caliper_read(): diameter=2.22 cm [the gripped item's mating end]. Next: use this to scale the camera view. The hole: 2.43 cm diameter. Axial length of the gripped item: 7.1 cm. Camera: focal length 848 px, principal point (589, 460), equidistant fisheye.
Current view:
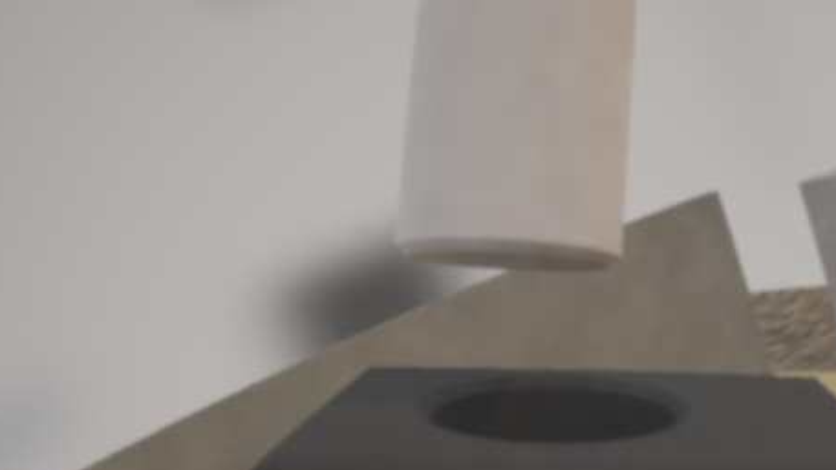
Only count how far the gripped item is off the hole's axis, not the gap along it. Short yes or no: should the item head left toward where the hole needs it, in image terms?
No
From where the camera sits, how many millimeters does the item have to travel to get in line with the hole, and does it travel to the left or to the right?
4.6 mm, to the right
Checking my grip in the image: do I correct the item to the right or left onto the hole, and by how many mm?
Right, 4.6 mm
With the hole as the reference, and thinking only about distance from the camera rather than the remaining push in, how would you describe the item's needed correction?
Closer to the camera
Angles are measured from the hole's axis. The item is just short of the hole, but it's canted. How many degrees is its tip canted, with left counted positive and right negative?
+3°
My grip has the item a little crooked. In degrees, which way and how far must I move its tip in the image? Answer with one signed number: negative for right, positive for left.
-3°
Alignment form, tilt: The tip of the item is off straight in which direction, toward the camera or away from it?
The tip is off straight by 10° toward the camera.
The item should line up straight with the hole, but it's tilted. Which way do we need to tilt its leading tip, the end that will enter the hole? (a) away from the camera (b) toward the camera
a
